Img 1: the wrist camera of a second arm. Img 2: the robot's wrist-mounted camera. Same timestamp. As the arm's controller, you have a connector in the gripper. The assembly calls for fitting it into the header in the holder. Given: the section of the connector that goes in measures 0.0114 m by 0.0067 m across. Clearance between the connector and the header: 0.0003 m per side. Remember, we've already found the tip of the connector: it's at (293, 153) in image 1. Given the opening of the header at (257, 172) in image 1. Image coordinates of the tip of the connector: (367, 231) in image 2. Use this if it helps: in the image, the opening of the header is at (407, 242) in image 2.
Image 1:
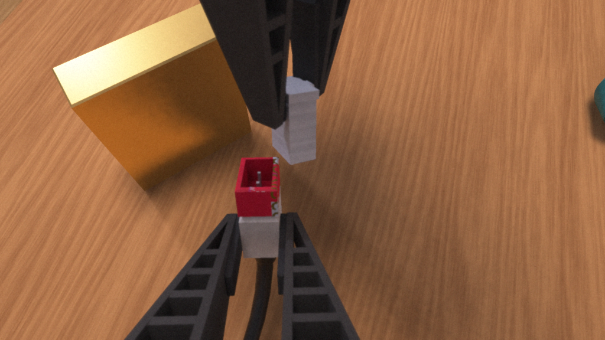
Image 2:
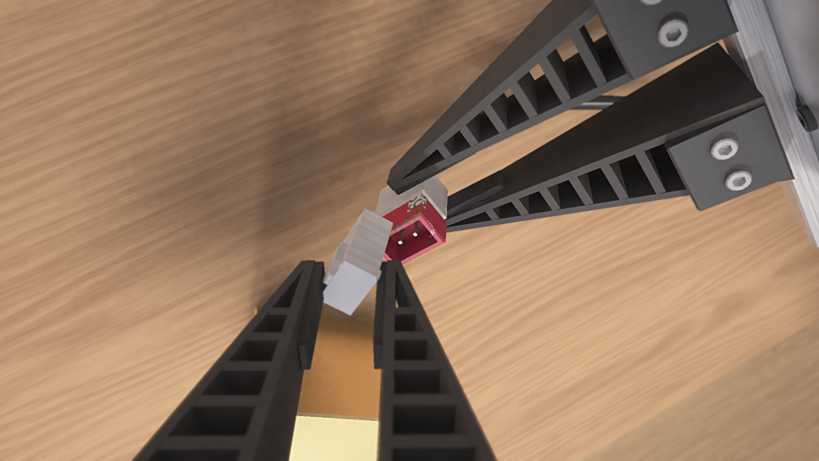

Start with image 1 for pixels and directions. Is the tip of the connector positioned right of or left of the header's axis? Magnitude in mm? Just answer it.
Right, 9.0 mm
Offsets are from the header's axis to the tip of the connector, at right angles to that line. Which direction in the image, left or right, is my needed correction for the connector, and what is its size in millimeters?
Left, 9.0 mm
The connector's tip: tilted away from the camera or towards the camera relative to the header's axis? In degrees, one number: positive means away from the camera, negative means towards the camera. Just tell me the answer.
-6
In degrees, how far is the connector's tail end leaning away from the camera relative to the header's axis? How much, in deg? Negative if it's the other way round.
+6
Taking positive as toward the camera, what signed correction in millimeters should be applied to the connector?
+3.2 mm
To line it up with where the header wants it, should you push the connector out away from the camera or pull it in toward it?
Pull in
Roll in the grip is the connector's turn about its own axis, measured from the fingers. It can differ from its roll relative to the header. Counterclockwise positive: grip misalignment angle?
-29°
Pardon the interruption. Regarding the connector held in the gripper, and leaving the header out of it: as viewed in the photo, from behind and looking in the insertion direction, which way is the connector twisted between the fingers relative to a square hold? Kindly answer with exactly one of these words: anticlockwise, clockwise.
clockwise
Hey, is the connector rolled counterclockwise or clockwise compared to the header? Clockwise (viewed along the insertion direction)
Counterclockwise
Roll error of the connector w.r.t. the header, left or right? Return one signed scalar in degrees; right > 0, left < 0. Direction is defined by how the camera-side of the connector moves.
+24
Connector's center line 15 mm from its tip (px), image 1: (292, 94)
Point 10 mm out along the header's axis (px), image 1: (254, 136)
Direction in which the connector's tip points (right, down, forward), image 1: [0.01, 0.88, 0.48]
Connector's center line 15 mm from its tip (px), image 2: (350, 280)
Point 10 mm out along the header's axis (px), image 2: (403, 271)
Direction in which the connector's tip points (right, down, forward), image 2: [0.16, -0.63, 0.76]
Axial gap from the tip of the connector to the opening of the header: 2.9 mm
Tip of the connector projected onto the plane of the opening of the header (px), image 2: (369, 223)
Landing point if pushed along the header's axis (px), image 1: (293, 163)
